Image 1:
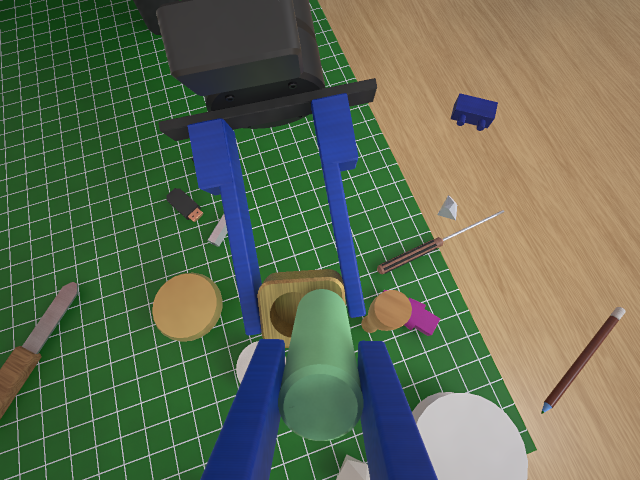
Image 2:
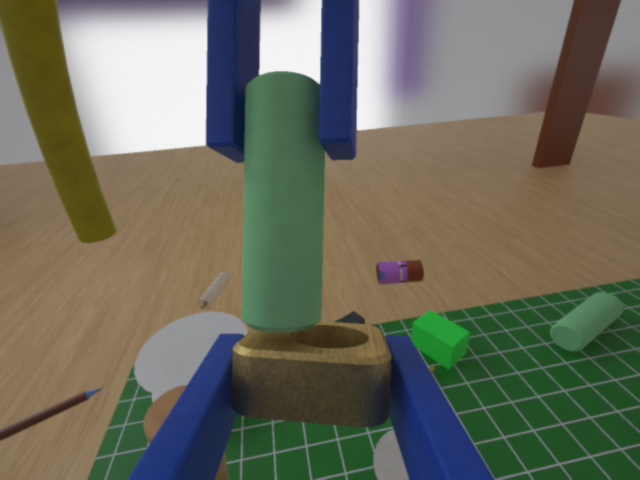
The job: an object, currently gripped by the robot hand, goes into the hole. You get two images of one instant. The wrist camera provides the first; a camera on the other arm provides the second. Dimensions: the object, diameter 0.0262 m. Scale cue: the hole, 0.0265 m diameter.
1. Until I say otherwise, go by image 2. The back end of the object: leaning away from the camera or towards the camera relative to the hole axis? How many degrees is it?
0.1° away

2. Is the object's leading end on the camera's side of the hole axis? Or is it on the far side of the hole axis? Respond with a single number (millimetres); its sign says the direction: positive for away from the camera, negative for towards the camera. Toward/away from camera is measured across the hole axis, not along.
-0.6

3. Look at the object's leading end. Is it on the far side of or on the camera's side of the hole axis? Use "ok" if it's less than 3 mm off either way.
ok

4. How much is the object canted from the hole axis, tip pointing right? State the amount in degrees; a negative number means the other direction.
0.7
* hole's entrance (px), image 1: (294, 315)
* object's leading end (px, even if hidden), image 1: (321, 311)
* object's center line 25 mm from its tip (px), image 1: (321, 332)
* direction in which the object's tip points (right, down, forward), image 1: [0.02, -0.18, 0.98]
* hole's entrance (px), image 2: (328, 335)
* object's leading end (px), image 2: (282, 323)
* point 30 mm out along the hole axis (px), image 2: (331, 245)
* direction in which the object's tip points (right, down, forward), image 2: [-0.02, 1.00, 0.02]
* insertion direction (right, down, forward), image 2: [-0.03, 1.00, 0.02]
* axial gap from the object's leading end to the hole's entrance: 3.9 mm
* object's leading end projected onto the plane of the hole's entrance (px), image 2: (281, 334)
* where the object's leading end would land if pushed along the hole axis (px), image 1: (321, 308)

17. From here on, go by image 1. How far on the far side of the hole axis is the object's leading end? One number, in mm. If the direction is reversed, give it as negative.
-6.1
